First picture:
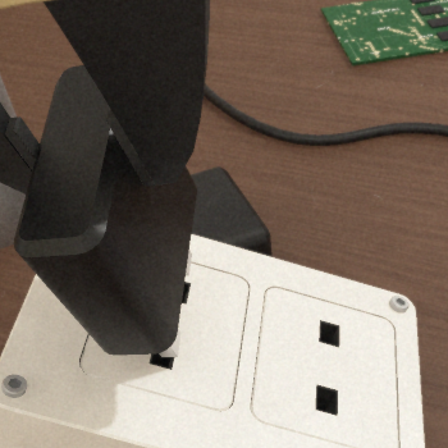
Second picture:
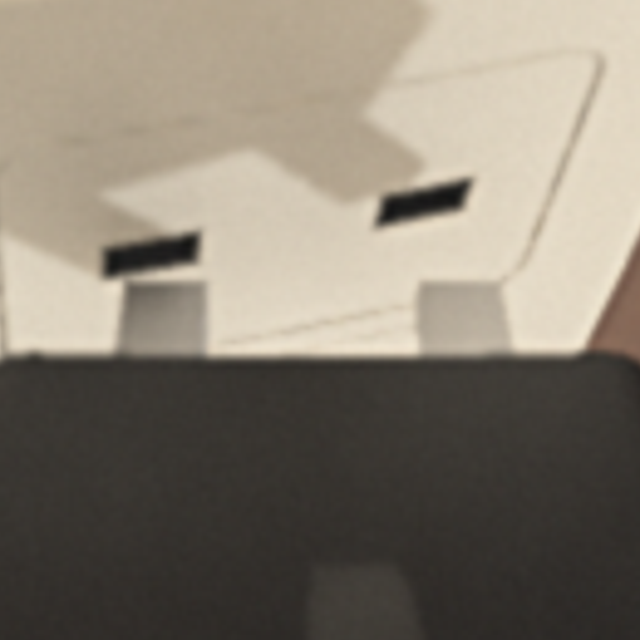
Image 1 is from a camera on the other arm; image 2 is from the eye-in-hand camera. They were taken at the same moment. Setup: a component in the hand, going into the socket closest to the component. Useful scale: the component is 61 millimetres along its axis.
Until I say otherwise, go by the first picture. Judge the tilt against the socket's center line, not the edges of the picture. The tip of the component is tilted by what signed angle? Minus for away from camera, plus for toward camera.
-21°
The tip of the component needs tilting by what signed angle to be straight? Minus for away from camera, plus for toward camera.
+21°
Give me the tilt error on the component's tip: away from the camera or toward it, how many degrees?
Away from the camera, 21°
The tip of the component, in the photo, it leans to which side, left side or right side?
right
